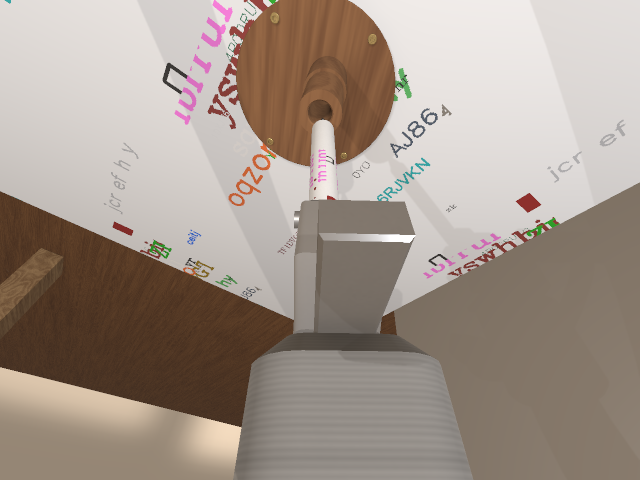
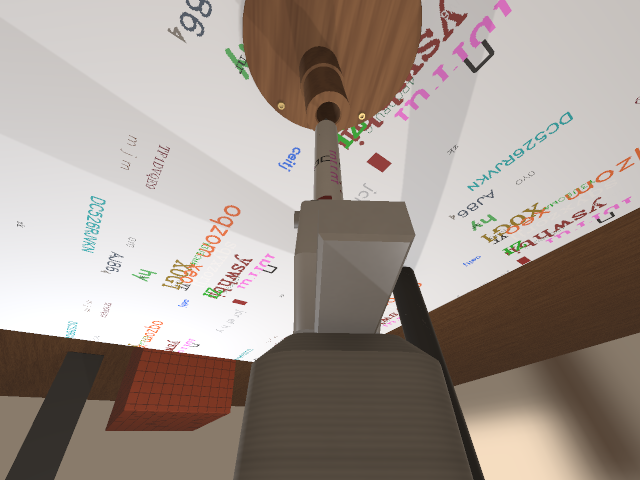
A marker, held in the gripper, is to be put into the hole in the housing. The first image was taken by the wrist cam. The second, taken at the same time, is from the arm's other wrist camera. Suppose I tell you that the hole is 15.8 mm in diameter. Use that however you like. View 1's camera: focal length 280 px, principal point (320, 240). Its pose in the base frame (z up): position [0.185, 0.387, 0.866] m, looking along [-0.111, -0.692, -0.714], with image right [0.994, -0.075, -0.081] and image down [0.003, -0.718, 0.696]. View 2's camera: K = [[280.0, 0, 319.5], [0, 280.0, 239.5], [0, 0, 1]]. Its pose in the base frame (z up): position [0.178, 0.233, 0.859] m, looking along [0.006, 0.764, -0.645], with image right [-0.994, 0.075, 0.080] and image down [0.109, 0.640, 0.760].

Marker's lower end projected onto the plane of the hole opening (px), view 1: (323, 114)
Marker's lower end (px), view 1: (322, 119)
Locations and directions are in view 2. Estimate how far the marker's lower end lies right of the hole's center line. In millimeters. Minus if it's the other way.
-2
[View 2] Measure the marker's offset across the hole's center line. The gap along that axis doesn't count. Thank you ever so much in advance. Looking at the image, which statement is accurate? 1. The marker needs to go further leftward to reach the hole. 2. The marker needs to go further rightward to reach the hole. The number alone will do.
2
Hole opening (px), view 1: (319, 113)
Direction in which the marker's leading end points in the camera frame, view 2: [0.00, -0.73, 0.68]
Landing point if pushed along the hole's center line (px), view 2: (324, 113)
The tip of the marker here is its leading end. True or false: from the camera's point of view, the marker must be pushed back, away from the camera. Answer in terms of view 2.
True
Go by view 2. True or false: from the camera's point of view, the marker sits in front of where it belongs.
True
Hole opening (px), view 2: (328, 114)
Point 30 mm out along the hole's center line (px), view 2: (333, 139)
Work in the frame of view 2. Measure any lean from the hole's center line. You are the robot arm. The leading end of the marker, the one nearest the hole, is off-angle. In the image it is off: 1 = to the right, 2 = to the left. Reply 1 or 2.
1
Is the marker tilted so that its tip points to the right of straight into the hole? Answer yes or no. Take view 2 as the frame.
yes
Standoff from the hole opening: 7 mm
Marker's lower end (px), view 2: (325, 119)
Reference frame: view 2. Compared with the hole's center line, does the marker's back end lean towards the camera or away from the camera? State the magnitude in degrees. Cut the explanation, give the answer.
4° towards
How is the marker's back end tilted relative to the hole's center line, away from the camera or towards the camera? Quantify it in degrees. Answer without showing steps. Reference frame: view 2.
4° towards
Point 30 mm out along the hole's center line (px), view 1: (315, 133)
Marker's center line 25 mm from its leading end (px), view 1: (322, 138)
